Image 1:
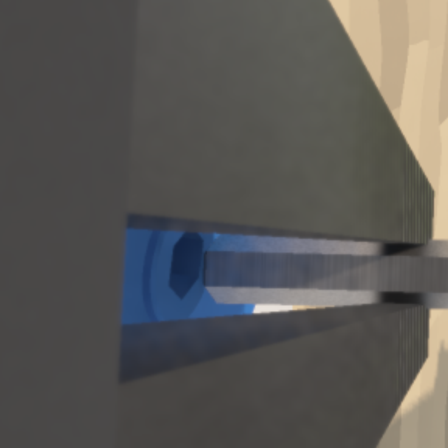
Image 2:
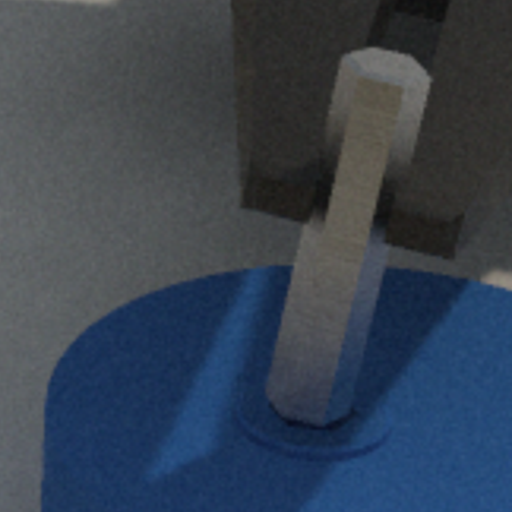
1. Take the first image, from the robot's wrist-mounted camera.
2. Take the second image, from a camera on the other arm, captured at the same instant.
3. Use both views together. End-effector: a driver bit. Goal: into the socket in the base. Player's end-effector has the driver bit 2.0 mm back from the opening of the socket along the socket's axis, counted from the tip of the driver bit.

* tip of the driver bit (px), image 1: (214, 268)
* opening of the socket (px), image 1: (186, 262)
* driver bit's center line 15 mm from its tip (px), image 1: (342, 271)
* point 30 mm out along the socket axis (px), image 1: (447, 301)
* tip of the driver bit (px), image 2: (305, 407)
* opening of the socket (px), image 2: (313, 409)
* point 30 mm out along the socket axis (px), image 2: (340, 121)
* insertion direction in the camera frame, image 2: [-0.06, 0.91, 0.42]
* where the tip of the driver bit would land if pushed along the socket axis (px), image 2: (304, 425)
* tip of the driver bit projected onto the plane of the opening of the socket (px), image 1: (198, 265)
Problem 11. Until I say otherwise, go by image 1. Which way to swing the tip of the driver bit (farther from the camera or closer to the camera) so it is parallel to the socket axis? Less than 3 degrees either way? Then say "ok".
ok
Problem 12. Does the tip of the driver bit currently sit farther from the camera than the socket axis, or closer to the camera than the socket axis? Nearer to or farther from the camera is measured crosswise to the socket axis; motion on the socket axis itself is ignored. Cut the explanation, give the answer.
farther
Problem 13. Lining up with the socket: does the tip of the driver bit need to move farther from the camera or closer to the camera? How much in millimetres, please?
3.3 mm closer
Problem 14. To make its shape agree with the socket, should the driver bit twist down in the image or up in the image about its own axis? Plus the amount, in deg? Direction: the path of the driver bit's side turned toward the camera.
6 degrees down
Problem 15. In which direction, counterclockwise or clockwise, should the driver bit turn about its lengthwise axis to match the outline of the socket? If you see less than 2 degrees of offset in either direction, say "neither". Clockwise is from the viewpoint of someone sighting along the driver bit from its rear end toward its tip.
counterclockwise
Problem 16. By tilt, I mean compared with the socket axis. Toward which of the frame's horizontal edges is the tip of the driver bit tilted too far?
Toward the bottom edge
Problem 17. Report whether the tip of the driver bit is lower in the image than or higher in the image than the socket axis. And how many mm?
0.2 mm lower
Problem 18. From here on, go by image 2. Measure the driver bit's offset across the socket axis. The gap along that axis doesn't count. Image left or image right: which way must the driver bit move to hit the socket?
Image right
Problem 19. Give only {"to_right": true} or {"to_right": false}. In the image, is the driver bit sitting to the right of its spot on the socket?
{"to_right": false}
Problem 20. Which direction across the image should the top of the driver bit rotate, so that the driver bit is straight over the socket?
Left
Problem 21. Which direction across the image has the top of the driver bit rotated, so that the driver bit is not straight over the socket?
Right
